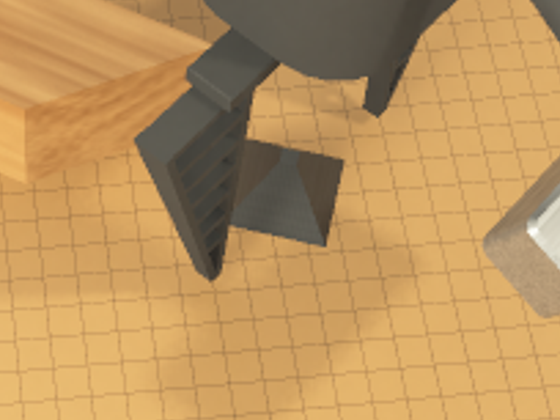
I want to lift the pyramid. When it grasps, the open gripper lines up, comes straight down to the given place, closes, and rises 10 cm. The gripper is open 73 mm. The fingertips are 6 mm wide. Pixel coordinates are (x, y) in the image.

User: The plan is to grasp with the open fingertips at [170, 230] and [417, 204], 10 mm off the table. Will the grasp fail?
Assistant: Yes.
